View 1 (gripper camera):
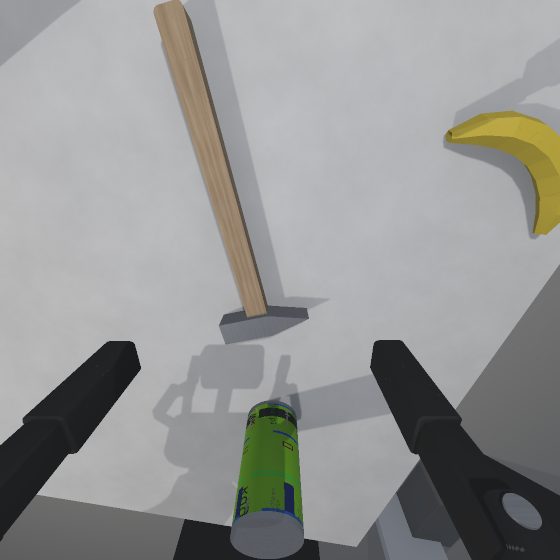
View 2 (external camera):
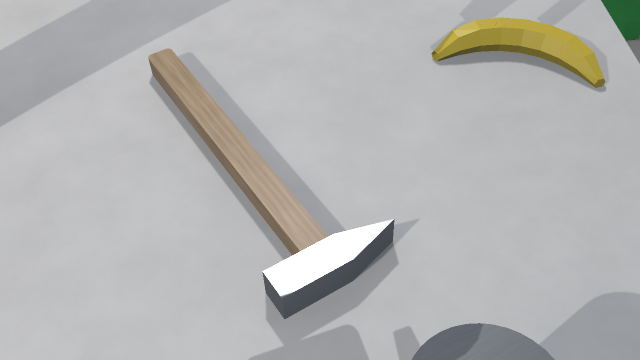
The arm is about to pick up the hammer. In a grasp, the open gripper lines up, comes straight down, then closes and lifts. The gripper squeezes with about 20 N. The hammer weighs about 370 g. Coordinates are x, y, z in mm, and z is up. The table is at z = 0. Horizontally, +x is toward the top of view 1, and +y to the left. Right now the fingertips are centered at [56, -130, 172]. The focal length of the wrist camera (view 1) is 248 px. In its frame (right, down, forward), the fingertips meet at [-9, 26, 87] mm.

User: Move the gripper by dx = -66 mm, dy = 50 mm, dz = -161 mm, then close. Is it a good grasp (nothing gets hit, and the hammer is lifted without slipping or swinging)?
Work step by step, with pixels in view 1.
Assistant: Open fingertips: [186, 308] and [263, 308]
Their height above the table: 12 mm
Way in: a finger hits the hammer at [264, 318].
Answer: No
